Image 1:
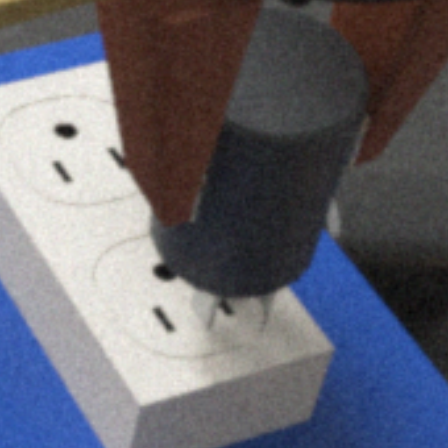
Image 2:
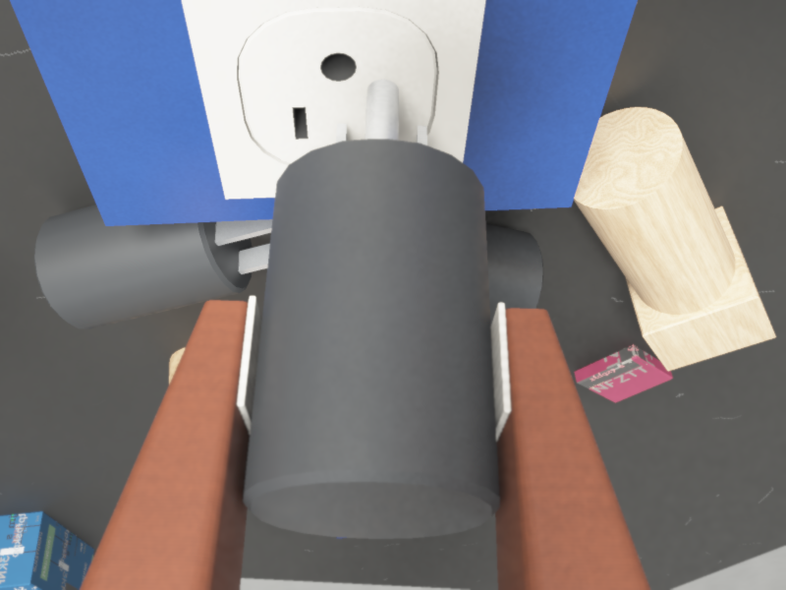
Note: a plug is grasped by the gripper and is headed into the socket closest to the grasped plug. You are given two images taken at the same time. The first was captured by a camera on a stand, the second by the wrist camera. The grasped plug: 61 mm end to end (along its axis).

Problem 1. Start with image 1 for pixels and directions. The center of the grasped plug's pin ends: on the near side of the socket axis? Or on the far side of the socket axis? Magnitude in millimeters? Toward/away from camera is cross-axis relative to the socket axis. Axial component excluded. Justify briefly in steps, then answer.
Image 1: leading end at x=217, y=287, socket at x=180, y=292
Image 2: leading end at x=382, y=114, socket at x=339, y=97
Let g be the gap along the axis, d the offset away from image 1's camera, and s the offset to the right in image 1
s ≈ 6.5 mm
In image 1 it looks 2.7 mm out along the axis: 0.71 g + 0.71 d - 0.01 s = 2.7
In image 2 it looks 2.8 mm out along the axis: 0.67 g - 0.56 d + 0.48 s = 2.8
Solving: g = 1.5 mm, d = 2.4 mm
Answer: Far side, 2.4 mm

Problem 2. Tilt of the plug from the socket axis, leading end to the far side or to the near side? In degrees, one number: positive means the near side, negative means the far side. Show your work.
Leading end at x=217, y=287
50 mm back along its center line: x=264, y=115
If it were straight, that would be at x=272, y=89
The difference has a component of 24.3 px to the near side
At about 3.71 px/mm, that's 24.3 / 3.71 = 6.5 mm
Its rear end leans asin(6.5 / 50) = 7° that way, so its leading end points to the far side
Answer: -7
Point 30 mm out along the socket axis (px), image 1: x=209, y=179
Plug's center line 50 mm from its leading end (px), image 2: x=374, y=421
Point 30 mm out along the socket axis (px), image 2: x=348, y=253
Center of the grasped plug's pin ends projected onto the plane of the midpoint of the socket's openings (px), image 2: x=381, y=107
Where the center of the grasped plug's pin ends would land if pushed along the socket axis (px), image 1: x=215, y=293

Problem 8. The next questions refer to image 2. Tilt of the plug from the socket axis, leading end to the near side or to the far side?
Near side

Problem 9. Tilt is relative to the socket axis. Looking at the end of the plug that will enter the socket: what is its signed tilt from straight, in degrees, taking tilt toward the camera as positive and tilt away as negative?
5°
